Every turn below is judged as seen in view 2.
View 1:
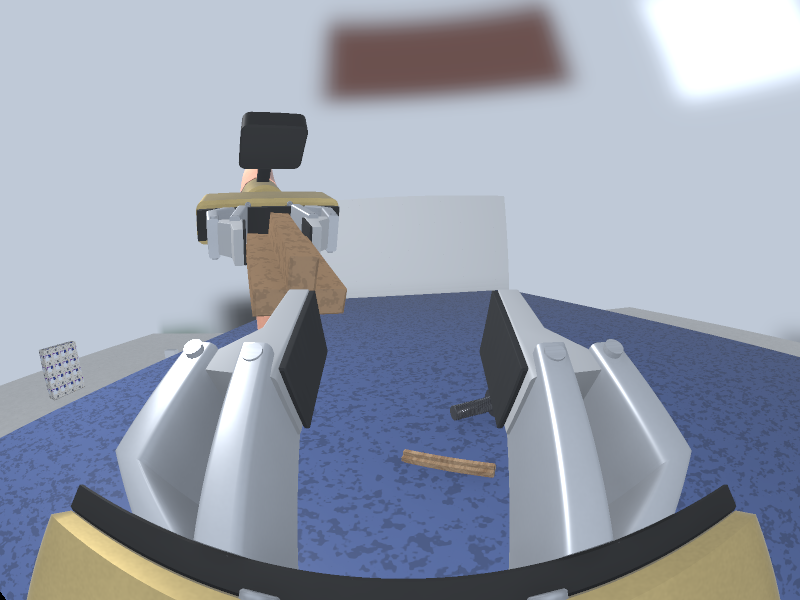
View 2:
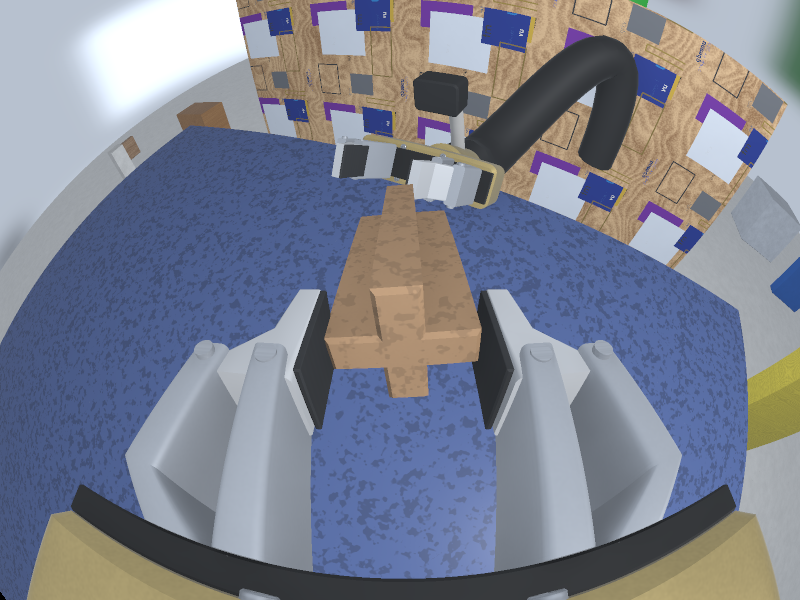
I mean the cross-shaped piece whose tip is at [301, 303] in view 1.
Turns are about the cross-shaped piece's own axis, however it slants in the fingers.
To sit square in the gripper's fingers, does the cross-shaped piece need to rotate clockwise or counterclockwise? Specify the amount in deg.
clockwise, 5°
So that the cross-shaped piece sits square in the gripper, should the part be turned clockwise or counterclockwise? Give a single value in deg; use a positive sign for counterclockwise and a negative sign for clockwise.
-5
